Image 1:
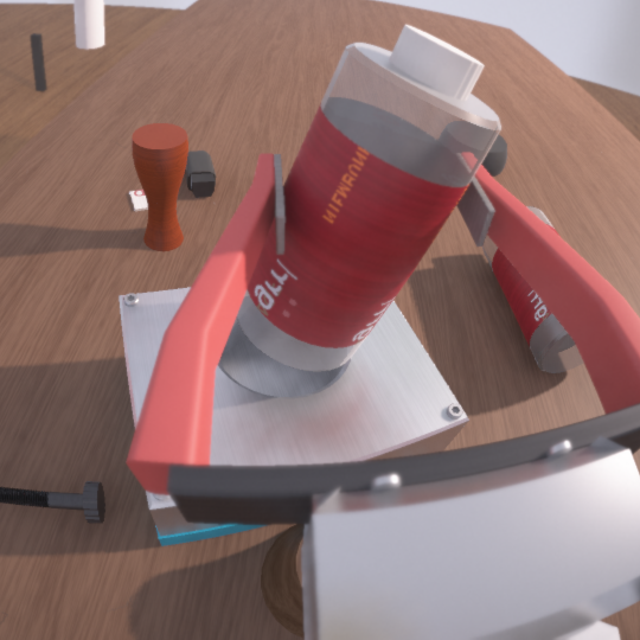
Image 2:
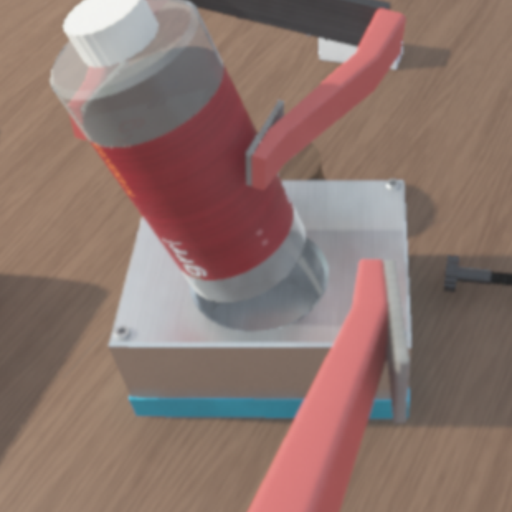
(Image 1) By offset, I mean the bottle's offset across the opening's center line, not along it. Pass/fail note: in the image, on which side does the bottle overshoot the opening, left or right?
Right

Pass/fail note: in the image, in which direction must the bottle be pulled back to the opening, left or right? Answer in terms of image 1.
Left

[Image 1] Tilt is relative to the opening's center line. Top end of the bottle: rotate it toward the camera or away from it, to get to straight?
Toward

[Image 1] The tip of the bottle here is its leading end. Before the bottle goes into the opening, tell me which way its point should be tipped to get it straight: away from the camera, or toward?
Away

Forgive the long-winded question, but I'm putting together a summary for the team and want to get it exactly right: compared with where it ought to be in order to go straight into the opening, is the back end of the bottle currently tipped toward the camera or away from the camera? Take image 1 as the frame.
Away

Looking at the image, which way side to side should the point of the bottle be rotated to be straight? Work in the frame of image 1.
Right
